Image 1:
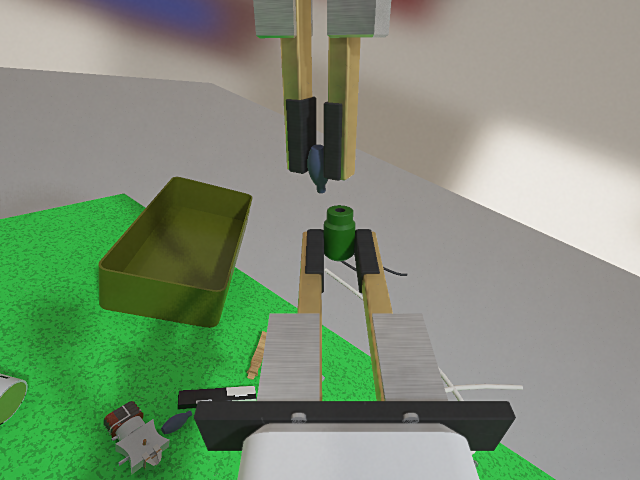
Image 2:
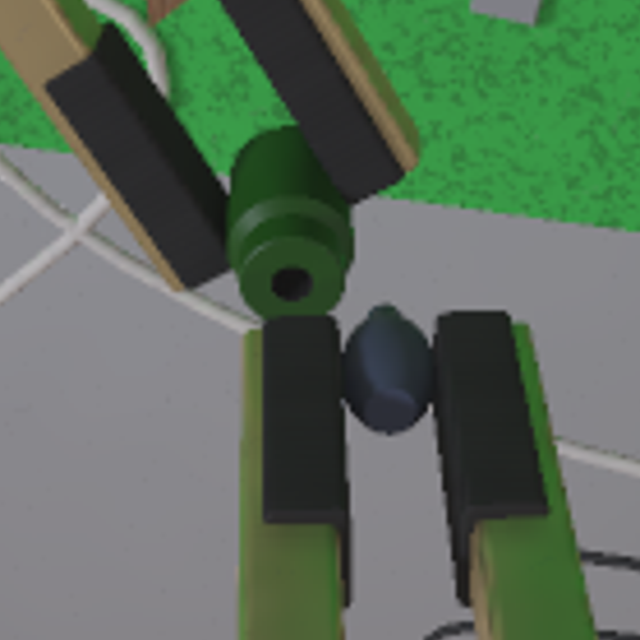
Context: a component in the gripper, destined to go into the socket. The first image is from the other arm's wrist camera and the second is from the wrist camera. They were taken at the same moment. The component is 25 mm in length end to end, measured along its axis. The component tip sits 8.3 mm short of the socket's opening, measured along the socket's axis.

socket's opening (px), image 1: (340, 210)
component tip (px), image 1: (321, 191)
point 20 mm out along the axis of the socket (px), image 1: (341, 173)
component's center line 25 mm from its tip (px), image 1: (317, 147)
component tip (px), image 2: (384, 320)
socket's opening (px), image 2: (292, 284)
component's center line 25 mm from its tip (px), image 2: (390, 411)
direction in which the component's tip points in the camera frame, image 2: [0.01, -0.45, 0.89]
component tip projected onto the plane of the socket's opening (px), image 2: (380, 282)
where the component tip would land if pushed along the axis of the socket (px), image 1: (321, 205)
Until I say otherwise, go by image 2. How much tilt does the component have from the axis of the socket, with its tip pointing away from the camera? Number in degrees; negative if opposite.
12.8
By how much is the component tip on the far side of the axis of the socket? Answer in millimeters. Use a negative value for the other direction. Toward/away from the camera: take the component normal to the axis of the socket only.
0.7
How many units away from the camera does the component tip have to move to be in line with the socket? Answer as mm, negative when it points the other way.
-0.7
